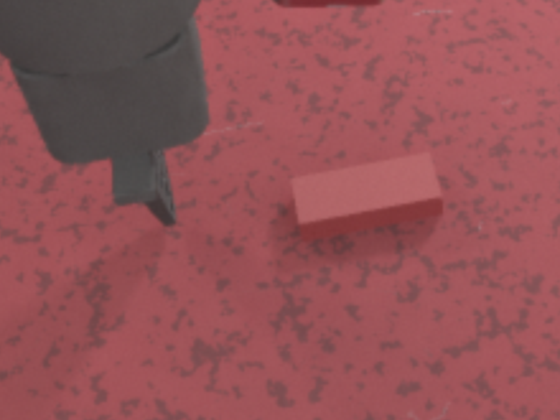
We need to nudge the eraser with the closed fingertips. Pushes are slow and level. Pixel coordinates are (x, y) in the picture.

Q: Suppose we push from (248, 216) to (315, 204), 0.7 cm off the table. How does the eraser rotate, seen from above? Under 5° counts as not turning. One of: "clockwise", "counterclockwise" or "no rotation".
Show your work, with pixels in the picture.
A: In the picture, it goes mostly right.
The center of mass is at (366, 196).
The push's line passes through the center of mass.
Pushing right, through the center of mass, slides it with almost no turn.
Answer: no rotation
